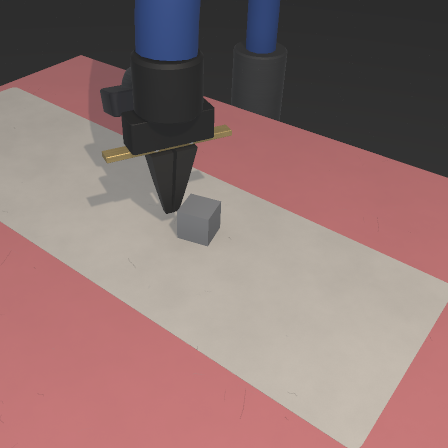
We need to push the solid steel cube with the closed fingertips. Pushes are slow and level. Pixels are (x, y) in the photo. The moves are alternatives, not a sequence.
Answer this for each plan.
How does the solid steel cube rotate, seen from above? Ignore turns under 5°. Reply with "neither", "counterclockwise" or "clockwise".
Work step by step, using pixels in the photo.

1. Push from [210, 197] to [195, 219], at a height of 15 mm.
Center of mass: [199, 219]
Looking along the push, its line passes 5 mm right of the center of mass.
Pushing on the right turns it counterclockwise.
Answer: counterclockwise

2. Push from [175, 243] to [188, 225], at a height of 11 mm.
Center of mass: [199, 219]
Looking along the push, its line passes 8 mm left of the center of mass.
Pushing on the left turns it clockwise.
Answer: clockwise

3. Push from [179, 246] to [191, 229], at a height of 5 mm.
Center of mass: [199, 219]
Looking along the push, its line passes 7 mm left of the center of mass.
Pushing on the left turns it clockwise.
Answer: clockwise

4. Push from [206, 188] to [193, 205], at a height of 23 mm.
Center of mass: [199, 219]
Looking along the push, its line passes 11 mm right of the center of mass.
Pushing on the right turns it counterclockwise.
Answer: counterclockwise

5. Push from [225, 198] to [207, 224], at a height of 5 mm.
Center of mass: [199, 219]
Looking along the push, its line passes 5 mm left of the center of mass.
Pushing on the left turns it clockwise.
Answer: clockwise

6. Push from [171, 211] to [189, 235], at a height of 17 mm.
Center of mass: [199, 219]
Looking along the push, its line passes 20 mm right of the center of mass.
Pushing on the right turns it counterclockwise.
Answer: counterclockwise
